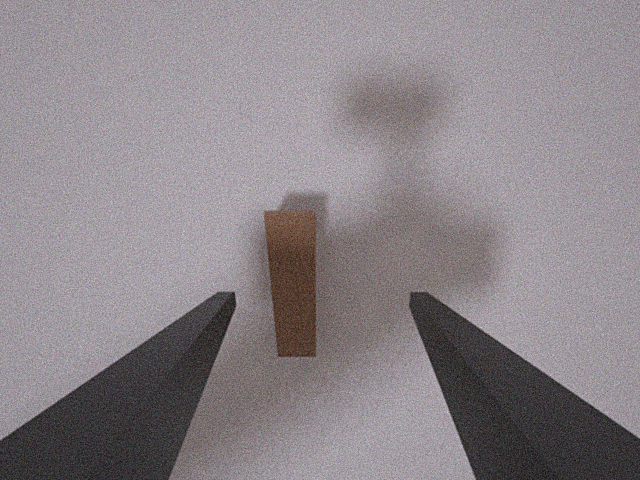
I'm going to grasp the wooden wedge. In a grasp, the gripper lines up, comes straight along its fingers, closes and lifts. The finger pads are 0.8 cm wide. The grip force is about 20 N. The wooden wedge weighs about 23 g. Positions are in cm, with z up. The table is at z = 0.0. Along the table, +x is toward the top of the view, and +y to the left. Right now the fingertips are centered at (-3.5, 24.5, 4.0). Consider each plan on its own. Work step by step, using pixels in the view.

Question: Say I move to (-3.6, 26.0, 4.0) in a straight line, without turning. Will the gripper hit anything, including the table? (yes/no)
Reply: Path of the gripper's tip: (322, 298) to (287, 301)
Height above the table: 4.0 cm to 4.0 cm
Nothing is in the way.
Answer: no

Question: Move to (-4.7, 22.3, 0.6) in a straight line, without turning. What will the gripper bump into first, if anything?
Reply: Path of the gripper's tip: (322, 298) to (360, 301)
Height above the table: 4.0 cm to 0.6 cm
After 2.8 cm, a finger hits the wooden wedge at (271, 295).
Answer: The wooden wedge

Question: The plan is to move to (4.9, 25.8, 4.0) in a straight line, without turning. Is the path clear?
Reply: Path of the gripper's tip: (322, 298) to (290, 102)
Height above the table: 4.0 cm to 4.0 cm
Nothing is in the way.
Answer: Yes

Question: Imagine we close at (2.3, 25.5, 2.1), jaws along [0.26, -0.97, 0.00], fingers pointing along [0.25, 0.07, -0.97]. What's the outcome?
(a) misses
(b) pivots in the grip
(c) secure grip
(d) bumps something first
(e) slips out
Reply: Open fingertips: (225, 193) and (377, 151)
Their height above the table: 2.1 cm
Way in: clear.
Between the pads: nothing. They close 0.6 cm to the side of it.
Answer: a

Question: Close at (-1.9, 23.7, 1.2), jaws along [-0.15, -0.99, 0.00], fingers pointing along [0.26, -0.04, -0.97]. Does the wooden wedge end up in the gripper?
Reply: Open fingertips: (265, 243) and (407, 265)
Their height above the table: 1.2 cm
Way in: clear.
The fingers overlap it by 1.6 cm from their tips.
Width at the pads: 2.3 cm
Once gripped, the pads press on it head-on.
Weight: about 23 g
Center of mass: (294, 268)
The pads can hold that.
Answer: Yes

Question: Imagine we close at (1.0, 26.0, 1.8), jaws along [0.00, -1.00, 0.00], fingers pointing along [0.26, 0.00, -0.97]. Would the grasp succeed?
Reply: Open fingertips: (216, 198) and (368, 198)
Their height above the table: 1.8 cm
Way in: clear.
The fingers overlap it by 1.9 cm from their tips.
Width at the pads: 2.2 cm
Once gripped, the pads press on it head-on.
Weight: about 23 g
Center of mass: (294, 268)
The pads can hold that.
Answer: Yes
